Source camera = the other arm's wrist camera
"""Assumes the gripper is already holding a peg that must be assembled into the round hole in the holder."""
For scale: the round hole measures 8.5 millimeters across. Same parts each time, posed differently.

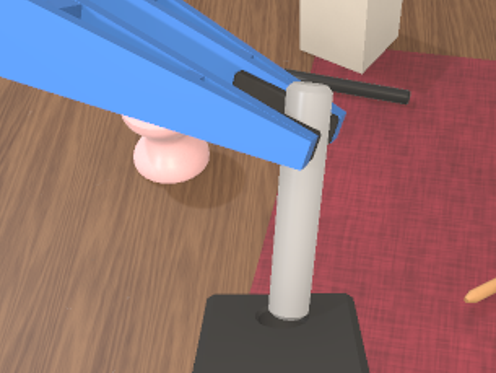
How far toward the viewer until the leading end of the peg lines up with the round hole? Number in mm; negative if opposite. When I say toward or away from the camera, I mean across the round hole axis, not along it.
-1.1

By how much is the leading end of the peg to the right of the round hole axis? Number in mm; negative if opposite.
1.0

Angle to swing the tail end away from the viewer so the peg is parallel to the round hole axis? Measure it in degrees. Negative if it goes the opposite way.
-4

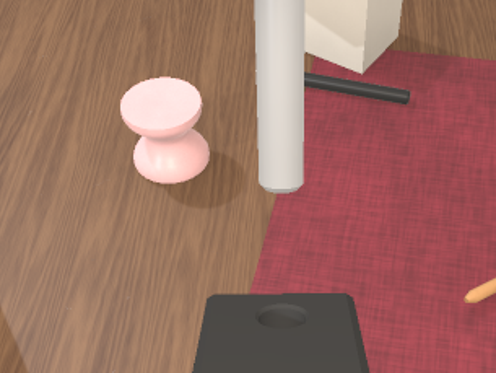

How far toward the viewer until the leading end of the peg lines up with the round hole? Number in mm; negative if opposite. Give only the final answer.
0.0

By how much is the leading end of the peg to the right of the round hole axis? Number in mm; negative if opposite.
0.0

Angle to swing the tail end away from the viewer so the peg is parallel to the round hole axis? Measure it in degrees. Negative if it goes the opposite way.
0

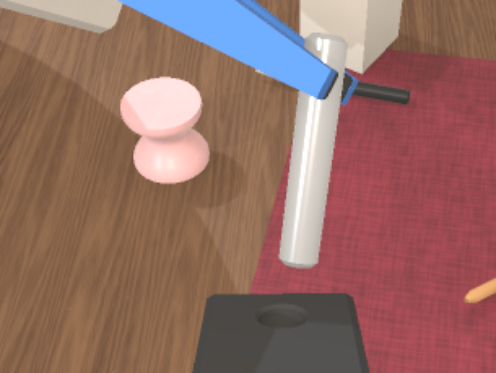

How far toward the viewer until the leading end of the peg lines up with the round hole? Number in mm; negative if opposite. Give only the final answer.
6.9

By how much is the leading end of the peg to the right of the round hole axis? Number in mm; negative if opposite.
2.8

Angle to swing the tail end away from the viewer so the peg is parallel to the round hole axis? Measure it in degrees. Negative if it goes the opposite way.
-11

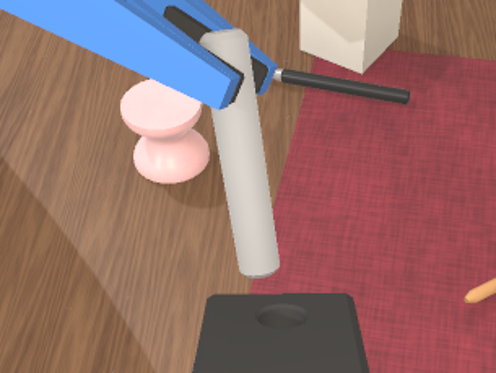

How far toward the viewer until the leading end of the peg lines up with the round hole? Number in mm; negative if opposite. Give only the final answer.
1.4

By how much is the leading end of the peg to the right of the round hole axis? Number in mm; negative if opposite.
-3.7

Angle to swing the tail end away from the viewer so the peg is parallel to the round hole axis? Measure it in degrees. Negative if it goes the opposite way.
-1
